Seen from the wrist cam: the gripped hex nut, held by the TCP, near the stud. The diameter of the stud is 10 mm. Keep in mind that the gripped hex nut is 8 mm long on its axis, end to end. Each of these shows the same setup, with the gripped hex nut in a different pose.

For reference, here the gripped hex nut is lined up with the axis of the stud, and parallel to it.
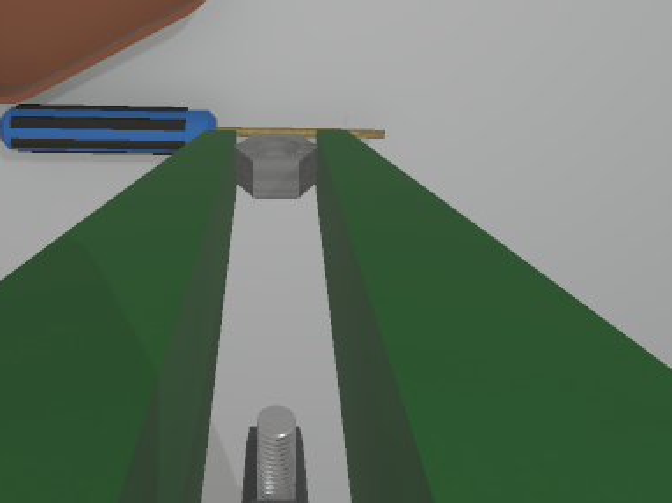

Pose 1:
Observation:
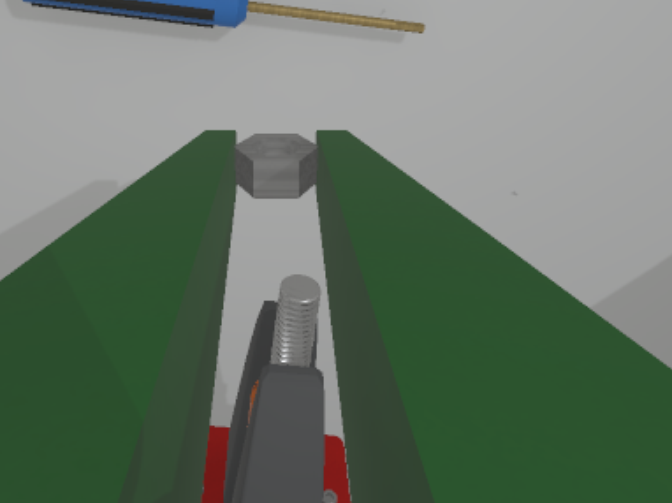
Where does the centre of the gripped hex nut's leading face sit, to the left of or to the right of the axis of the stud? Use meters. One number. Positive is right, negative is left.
-0.0085
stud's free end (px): (300, 287)
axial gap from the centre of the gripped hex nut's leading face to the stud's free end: 0.0272 m
